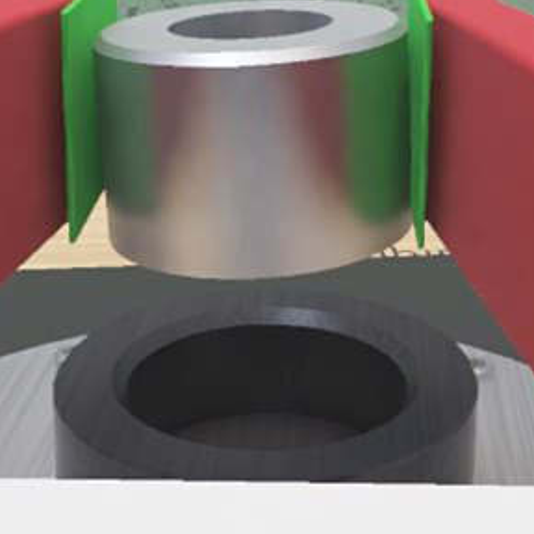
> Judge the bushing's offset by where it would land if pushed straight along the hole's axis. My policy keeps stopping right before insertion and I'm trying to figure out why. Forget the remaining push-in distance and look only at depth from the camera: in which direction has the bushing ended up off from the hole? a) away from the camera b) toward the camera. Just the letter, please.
b

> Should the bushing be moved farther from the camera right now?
Yes

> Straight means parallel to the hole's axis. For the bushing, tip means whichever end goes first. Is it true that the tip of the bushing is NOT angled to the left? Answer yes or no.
yes

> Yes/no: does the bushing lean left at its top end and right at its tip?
yes

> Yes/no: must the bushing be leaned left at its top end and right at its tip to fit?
no

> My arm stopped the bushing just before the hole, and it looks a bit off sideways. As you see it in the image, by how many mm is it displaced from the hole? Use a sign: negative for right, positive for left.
+0.7 mm

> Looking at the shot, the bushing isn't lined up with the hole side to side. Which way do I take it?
Right
